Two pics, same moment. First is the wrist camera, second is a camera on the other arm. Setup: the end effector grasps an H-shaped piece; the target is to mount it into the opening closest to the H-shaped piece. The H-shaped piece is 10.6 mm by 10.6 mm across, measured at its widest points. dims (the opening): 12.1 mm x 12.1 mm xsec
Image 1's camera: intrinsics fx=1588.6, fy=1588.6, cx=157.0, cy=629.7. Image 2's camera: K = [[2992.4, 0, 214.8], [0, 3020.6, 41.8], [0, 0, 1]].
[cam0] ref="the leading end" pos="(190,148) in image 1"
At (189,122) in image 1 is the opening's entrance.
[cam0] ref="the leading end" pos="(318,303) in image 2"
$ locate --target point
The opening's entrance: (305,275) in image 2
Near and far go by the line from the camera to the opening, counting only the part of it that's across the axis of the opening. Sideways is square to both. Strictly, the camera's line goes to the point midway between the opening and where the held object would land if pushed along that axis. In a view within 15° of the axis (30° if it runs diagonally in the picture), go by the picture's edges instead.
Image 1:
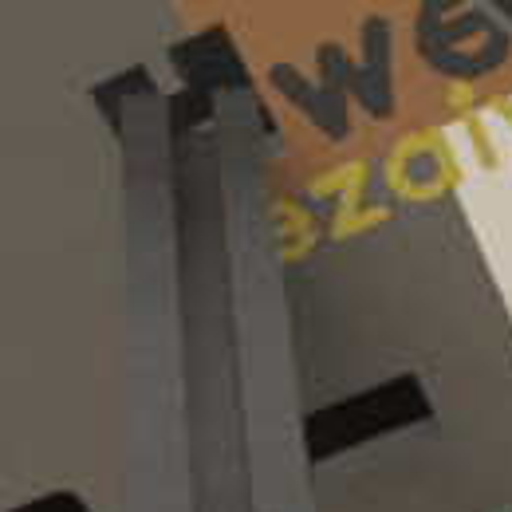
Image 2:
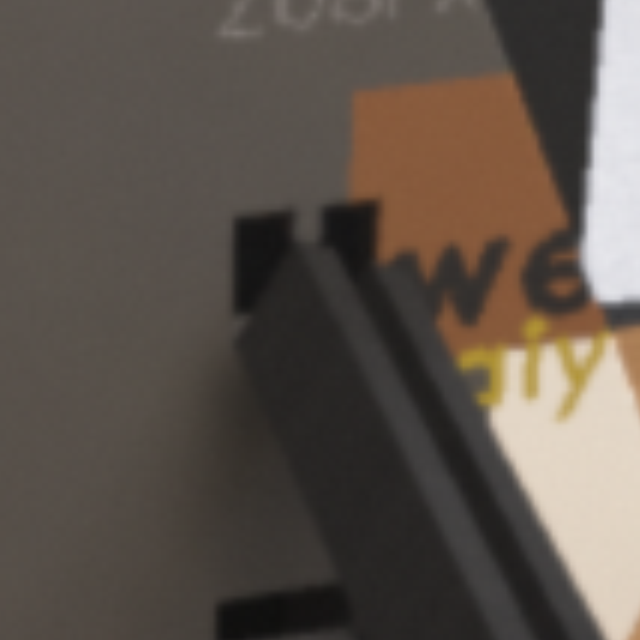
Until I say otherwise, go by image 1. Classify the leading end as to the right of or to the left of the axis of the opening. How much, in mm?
Right, 0.2 mm
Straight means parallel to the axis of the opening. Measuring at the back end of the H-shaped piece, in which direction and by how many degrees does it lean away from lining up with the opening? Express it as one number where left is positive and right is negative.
-3.6°
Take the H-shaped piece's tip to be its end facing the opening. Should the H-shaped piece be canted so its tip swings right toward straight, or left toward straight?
Right
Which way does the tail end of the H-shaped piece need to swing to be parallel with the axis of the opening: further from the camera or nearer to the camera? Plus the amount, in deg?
Nearer, 5.9°
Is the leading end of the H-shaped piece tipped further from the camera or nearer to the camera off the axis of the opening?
Nearer
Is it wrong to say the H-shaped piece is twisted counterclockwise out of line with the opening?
Yes
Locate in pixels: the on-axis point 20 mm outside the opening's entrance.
(184,248)
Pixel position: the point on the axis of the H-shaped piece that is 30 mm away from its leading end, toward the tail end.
(210,397)
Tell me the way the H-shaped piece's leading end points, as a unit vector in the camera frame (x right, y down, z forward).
[-0.03, -0.76, 0.65]
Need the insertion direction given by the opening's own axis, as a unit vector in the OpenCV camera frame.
[0.03, -0.69, 0.73]
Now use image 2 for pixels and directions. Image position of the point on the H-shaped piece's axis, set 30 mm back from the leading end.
(446,562)
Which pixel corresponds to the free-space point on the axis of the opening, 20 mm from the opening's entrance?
(387,411)
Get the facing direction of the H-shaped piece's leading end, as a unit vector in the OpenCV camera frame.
[-0.28, -0.54, 0.79]
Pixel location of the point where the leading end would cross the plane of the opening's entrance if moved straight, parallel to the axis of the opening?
(305,280)
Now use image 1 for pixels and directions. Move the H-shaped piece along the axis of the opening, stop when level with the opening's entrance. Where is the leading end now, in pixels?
(191,128)
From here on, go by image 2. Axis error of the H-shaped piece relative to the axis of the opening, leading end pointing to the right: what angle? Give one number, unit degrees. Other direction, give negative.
3.1
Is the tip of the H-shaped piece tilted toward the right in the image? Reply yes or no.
yes
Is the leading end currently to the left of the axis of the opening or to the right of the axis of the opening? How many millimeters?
Left, 0.3 mm
